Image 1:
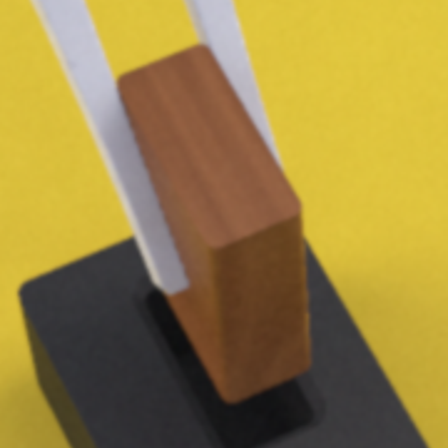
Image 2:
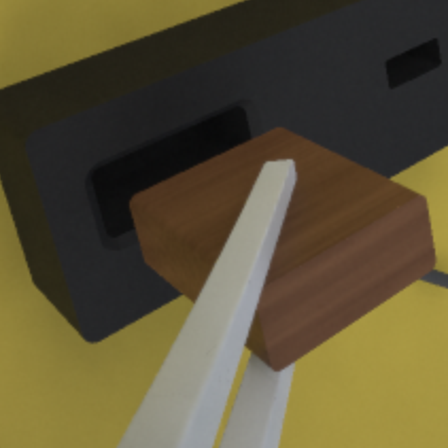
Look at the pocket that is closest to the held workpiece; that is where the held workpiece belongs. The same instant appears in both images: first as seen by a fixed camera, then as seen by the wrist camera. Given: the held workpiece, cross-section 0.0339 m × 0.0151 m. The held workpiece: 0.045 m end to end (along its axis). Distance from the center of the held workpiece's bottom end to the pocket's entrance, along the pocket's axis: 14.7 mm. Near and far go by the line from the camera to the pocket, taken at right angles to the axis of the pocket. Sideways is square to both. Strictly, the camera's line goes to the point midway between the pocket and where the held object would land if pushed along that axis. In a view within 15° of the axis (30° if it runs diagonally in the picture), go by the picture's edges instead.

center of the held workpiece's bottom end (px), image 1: (224, 304)
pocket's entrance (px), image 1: (227, 350)
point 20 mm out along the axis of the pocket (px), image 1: (221, 286)
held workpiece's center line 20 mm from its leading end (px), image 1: (217, 235)
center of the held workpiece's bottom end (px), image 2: (218, 193)
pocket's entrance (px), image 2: (183, 172)
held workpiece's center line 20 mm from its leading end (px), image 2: (272, 227)
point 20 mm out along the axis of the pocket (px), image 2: (231, 202)
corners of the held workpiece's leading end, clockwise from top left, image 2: (127, 198), (284, 124), (297, 188), (146, 268)
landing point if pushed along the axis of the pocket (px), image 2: (184, 171)
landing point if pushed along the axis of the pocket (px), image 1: (229, 350)
